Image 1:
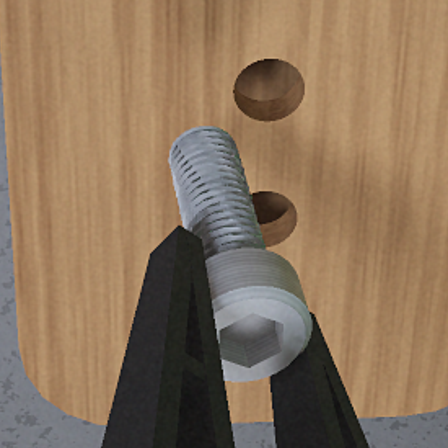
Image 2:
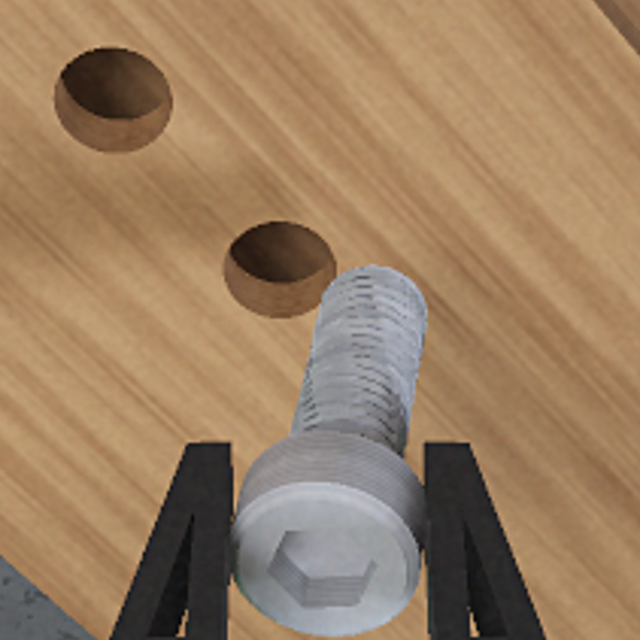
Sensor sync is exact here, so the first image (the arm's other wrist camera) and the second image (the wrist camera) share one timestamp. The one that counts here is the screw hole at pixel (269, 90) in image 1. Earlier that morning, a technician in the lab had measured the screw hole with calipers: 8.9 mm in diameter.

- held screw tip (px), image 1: [202, 152]
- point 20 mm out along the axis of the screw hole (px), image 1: [286, 179]
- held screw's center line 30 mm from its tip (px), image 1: [249, 336]
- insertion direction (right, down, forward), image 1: [-0.10, -0.49, 0.87]
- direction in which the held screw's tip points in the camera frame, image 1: [-0.19, -0.55, 0.81]
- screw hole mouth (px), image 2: [280, 270]
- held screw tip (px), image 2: [374, 309]
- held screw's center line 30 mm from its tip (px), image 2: [322, 563]
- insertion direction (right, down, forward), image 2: [0.00, -0.60, 0.80]
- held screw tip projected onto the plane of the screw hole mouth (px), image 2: [372, 208]
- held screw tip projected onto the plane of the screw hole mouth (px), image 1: [195, 89]
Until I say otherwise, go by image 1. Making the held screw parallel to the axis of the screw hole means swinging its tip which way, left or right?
right
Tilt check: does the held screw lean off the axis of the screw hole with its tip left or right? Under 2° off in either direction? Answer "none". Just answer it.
left
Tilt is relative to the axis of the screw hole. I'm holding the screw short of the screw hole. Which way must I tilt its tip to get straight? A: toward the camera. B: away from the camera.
B
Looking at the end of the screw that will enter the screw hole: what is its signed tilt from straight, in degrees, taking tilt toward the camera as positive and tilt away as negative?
5.3°
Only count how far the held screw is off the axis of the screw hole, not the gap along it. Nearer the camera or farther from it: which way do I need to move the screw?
Farther from it.
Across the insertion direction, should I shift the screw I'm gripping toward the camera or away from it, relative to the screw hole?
I should shift it away from the camera.
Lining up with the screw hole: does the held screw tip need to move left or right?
right
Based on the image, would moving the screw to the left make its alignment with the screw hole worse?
Yes
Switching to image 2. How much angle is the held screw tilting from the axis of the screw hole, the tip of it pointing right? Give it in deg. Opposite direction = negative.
7.1
